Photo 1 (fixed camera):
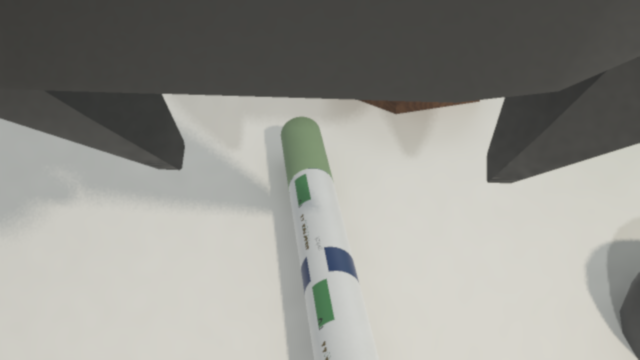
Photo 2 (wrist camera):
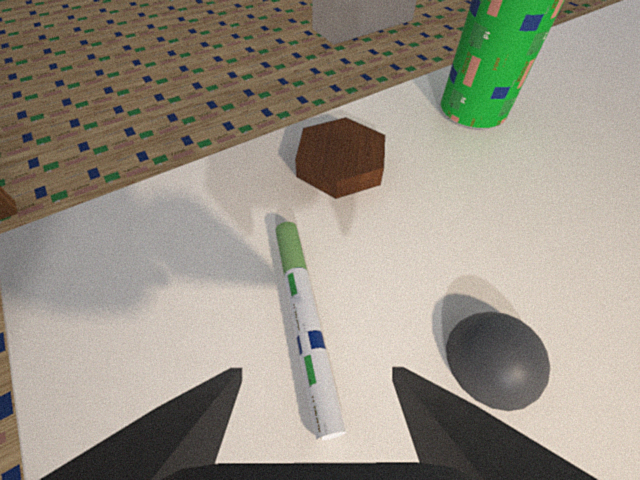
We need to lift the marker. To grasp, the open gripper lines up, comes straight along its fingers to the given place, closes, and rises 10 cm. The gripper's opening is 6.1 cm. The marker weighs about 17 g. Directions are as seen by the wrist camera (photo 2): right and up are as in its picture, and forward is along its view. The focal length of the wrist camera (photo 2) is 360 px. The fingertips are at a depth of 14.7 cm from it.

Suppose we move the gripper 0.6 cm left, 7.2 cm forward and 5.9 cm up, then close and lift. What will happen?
The fingers miss it, and close on air.

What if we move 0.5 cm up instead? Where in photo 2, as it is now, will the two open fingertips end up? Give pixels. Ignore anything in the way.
(242, 360) and (391, 359)
